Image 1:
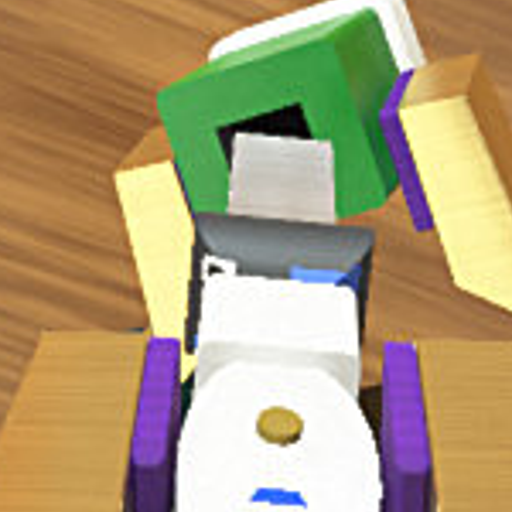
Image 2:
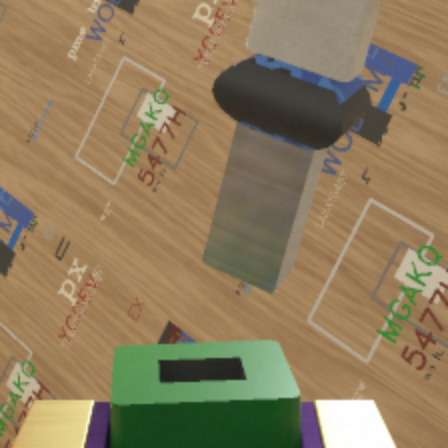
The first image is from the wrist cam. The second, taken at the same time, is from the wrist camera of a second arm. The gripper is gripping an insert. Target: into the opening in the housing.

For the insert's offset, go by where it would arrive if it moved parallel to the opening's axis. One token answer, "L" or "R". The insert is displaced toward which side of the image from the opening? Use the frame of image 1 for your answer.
R
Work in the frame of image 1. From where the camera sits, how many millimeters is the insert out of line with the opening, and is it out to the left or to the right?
5.8 mm, to the right
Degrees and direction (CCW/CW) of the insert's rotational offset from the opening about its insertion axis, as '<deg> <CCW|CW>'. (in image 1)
28 CW
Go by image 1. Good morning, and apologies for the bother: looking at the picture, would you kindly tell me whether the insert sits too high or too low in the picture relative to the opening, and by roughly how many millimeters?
Too high, by 2.1 mm
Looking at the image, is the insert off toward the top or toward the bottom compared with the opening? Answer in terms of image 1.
It's off toward the top of the image.
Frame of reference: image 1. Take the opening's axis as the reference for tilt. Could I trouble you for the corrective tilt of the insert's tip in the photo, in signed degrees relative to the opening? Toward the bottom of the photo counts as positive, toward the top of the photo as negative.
+10°
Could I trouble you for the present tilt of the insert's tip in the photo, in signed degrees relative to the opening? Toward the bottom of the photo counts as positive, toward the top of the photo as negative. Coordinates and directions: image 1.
-10°
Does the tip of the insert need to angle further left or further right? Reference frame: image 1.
Further right
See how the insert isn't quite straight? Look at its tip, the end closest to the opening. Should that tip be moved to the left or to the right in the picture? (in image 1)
Right
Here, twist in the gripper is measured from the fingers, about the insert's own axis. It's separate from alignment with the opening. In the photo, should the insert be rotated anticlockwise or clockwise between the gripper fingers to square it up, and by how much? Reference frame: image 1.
It should be rotated 5° anticlockwise between the fingers.
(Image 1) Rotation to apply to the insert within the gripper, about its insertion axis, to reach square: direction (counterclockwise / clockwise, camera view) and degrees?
counterclockwise, 5°
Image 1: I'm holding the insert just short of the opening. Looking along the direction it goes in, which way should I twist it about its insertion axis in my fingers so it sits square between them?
Counterclockwise
